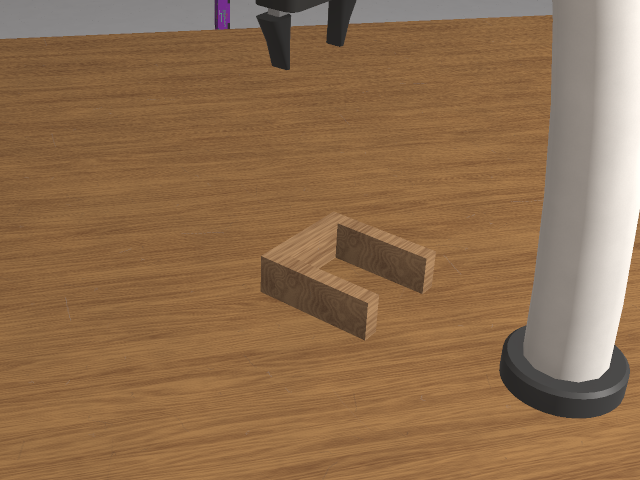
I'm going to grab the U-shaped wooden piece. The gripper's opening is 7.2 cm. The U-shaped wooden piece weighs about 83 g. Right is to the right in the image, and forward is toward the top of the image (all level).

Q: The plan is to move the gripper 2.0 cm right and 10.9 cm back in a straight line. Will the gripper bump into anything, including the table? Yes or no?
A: No
